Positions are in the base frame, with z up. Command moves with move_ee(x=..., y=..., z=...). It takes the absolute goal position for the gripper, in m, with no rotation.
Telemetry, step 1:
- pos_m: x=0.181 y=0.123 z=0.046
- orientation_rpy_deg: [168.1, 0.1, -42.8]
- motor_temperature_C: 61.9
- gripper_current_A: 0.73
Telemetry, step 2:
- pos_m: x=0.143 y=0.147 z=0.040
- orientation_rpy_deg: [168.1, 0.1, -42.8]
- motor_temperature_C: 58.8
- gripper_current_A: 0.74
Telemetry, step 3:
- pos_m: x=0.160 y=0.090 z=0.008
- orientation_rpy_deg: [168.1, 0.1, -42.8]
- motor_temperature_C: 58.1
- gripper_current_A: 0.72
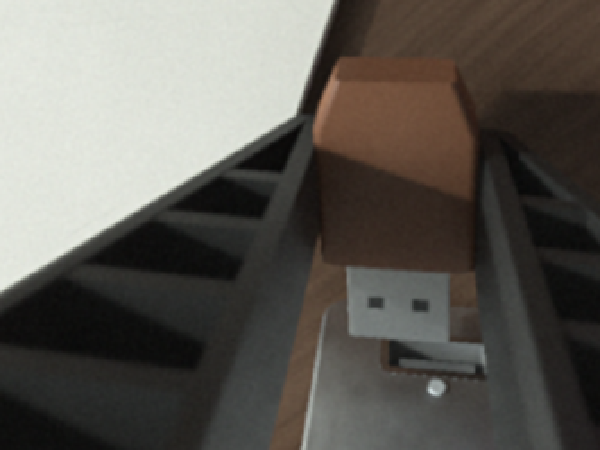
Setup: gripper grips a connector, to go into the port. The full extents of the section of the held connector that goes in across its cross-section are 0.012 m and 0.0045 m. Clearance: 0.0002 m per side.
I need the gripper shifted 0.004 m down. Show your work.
Now at x=0.160 y=0.090 z=0.008
Move by x=0.000 y=0.000 z=-0.004
x: 0.160 + 0.000 = 0.160
y: 0.090 + 0.000 = 0.090
z: 0.008 - 0.004 = 0.004
=> move_ee(x=0.160, y=0.090, z=0.004)
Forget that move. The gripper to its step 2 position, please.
move_ee(x=0.143, y=0.147, z=0.040)
